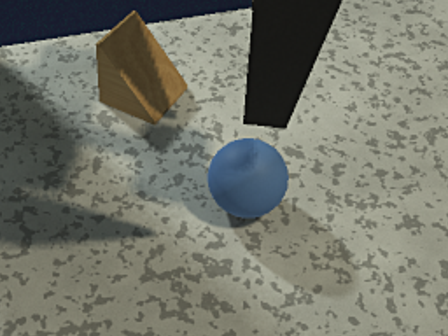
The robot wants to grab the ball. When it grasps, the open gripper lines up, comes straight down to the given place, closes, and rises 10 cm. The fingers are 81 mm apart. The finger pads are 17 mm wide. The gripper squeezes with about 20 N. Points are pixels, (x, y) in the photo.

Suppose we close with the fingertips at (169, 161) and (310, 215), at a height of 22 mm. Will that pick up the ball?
Yes
